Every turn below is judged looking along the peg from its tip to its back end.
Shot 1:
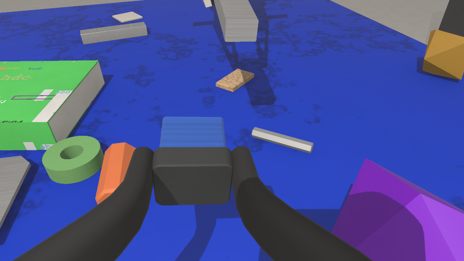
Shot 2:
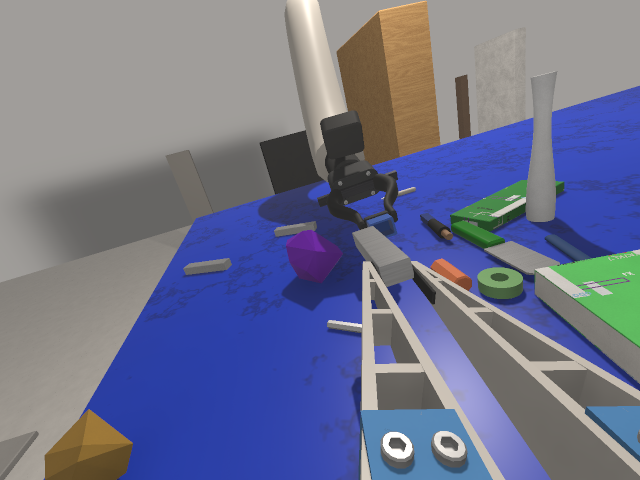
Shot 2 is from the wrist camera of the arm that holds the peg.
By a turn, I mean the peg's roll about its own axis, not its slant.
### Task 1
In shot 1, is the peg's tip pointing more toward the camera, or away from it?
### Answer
toward
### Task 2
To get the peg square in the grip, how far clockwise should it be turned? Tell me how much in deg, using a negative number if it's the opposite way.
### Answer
-17.4
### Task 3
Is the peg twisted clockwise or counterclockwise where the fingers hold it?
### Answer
clockwise
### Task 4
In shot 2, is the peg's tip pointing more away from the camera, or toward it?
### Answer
away
